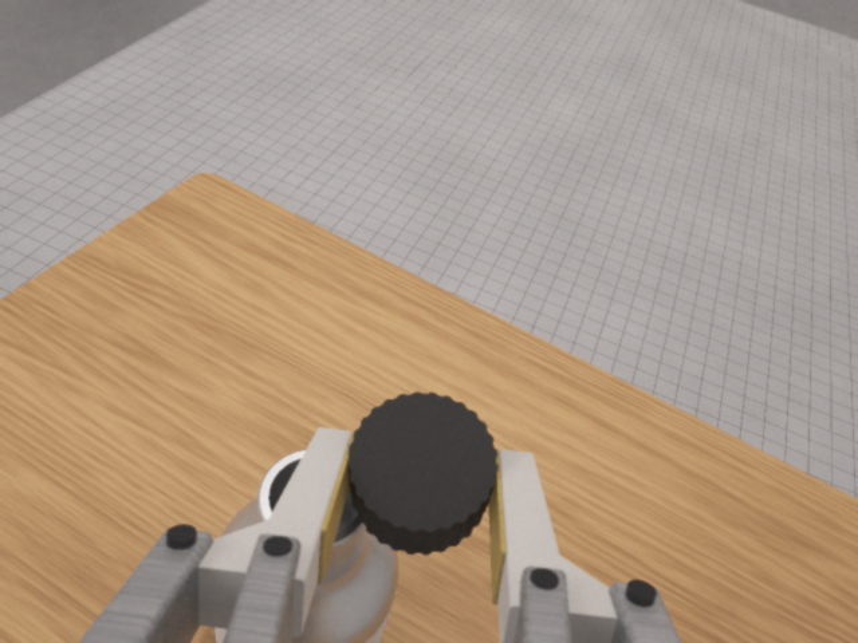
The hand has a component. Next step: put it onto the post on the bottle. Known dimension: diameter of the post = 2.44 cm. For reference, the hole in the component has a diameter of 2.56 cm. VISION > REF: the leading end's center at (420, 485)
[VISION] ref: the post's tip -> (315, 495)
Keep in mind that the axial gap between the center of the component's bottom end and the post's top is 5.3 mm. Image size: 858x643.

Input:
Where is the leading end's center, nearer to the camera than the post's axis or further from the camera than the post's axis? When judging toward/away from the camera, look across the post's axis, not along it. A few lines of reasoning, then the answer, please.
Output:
Leading end at (420, 485), post at (315, 495)
Gap along the axis ≈ 5.3 mm
Pushed straight on, it lands at (416, 498)
Its miss has a component of 17.6 px further from the camera
Scale that way ≈ 4.06 px/mm
Offset = 17.6 / 4.06 = 4.3 mm
Answer: Further
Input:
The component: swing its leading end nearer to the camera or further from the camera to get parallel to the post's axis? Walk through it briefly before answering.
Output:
If it were straight, the component would be seen about 33° from end-on
It's seen about 22° from end-on
Its upper end leans 33 - 22 = 11° nearer to the camera, so its leading end points further from the camera
Answer: Nearer
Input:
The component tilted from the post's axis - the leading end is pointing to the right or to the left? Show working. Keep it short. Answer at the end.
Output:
Leading end at (420, 485)
10 mm back along its center line: (422, 466)
If it were straight, that would be at (428, 460)
The difference has a component of 4.4 px to the left
At about 4.87 px/mm, that's 4.4 / 4.87 = 0.9 mm
Its upper end leans asin(0.9 / 10) = 5° that way, so its leading end points to the right
Answer: Right
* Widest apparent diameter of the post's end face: 110 px
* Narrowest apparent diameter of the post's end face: 96 px
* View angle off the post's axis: 30°
